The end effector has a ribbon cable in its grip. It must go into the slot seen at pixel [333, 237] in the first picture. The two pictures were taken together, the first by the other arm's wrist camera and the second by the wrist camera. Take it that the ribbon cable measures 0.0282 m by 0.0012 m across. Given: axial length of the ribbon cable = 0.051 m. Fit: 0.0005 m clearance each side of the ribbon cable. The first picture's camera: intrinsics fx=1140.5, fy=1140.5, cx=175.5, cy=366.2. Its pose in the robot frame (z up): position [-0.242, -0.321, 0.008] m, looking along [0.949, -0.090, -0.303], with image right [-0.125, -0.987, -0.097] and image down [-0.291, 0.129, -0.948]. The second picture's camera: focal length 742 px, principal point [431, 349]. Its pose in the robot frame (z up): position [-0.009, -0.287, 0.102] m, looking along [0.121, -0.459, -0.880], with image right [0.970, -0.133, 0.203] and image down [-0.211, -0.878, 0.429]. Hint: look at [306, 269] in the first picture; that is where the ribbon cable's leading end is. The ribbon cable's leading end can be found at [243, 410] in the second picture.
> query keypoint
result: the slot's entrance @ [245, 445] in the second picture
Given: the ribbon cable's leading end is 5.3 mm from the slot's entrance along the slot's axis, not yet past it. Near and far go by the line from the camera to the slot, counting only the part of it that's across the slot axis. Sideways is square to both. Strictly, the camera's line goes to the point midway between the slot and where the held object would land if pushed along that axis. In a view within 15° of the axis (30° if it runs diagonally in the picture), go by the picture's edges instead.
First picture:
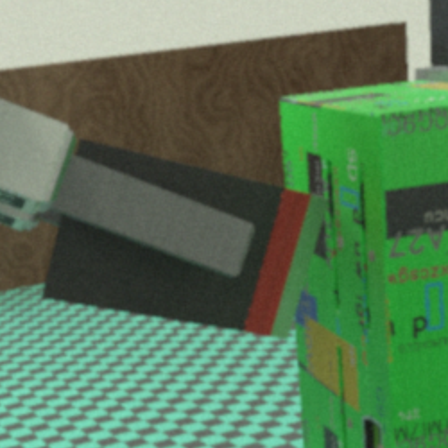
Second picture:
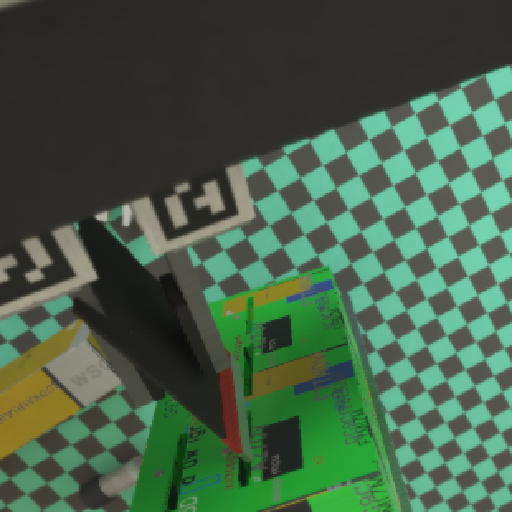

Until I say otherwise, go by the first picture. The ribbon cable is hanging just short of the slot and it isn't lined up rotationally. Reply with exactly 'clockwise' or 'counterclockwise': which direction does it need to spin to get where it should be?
counterclockwise

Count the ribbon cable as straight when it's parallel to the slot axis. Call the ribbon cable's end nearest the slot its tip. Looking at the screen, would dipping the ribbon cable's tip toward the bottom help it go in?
No

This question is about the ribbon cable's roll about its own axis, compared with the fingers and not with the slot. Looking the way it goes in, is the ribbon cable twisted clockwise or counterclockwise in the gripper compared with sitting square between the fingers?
It's twisted clockwise in the gripper.

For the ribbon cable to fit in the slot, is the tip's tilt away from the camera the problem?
Yes

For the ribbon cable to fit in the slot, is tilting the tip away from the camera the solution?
No

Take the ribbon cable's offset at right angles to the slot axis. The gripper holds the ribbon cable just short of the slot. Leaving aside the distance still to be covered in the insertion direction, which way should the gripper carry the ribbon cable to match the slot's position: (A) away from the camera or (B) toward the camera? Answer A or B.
B

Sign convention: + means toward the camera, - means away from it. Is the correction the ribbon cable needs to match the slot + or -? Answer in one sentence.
The correction is +.

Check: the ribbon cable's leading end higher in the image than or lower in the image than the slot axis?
lower

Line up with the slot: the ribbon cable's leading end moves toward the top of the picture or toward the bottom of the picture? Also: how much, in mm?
5 mm up
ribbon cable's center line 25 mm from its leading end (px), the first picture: [194, 246]
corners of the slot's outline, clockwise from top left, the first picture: [326, 160], [330, 161], [339, 312], [335, 309]
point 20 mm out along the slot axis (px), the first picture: [232, 252]
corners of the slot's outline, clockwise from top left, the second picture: [242, 412], [250, 410], [249, 484], [239, 487]
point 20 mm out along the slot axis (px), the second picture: [209, 367]
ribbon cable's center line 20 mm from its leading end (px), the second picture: [189, 359]
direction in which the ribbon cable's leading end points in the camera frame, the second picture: [0.34, 0.57, 0.75]
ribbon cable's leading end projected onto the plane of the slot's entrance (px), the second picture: [252, 429]
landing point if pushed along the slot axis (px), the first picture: [332, 265]

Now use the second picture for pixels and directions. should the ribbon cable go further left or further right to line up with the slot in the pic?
further left

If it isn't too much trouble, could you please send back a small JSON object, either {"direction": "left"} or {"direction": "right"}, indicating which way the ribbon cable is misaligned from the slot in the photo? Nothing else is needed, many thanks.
{"direction": "right"}
